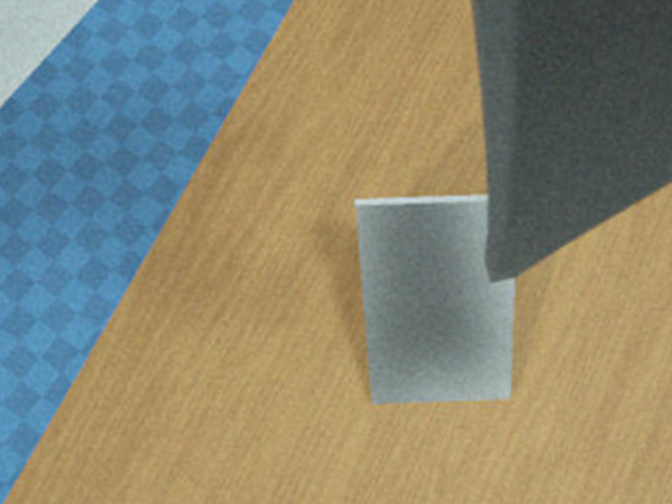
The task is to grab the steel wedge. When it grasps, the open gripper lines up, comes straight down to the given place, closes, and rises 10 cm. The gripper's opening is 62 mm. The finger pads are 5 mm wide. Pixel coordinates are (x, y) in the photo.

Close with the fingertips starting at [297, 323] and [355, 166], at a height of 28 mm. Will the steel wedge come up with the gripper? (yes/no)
no
